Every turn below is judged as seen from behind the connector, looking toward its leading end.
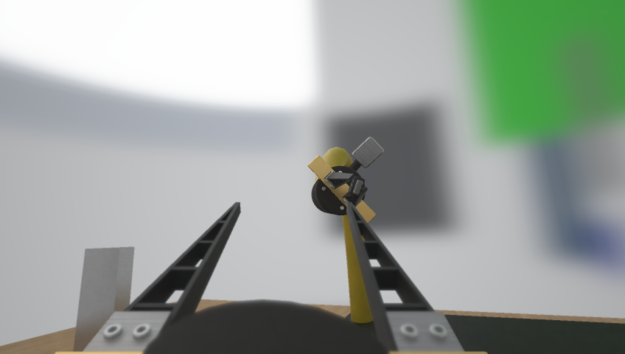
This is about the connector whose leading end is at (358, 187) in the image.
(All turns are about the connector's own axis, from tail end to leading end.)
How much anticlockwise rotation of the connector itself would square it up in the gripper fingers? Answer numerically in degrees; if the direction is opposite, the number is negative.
28
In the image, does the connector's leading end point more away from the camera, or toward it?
toward
